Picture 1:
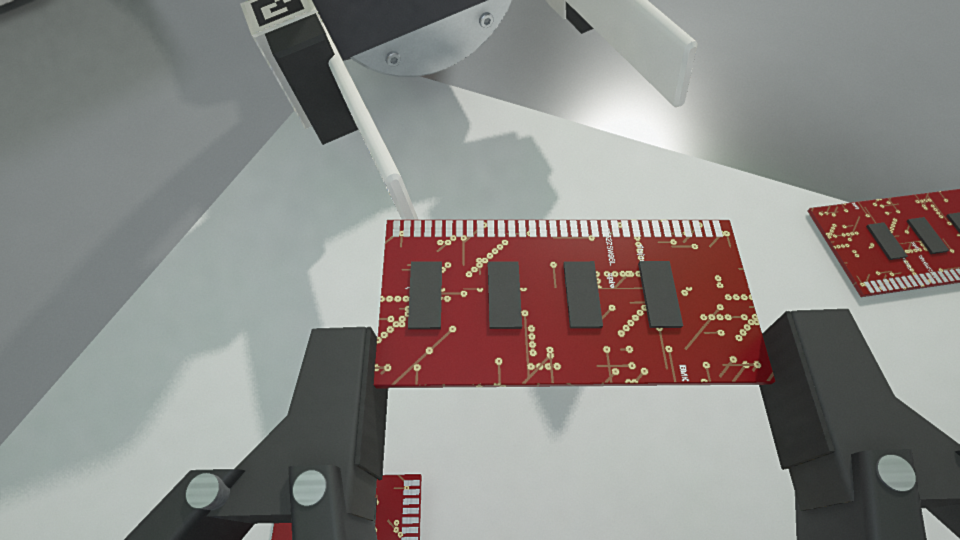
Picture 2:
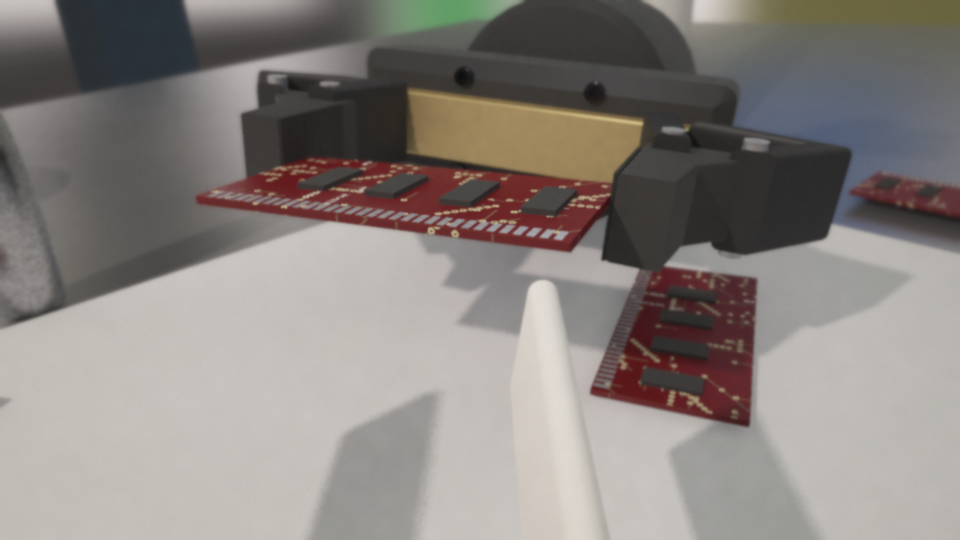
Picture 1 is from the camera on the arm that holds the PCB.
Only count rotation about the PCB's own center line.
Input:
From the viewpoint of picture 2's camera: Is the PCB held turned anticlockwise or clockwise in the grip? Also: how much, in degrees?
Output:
Anticlockwise, 5°
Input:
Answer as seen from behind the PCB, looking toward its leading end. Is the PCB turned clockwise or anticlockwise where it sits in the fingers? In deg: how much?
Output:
Clockwise, 5°
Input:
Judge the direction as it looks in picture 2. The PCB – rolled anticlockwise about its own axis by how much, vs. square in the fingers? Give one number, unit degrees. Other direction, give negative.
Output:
+5
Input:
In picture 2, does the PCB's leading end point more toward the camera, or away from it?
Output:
Toward
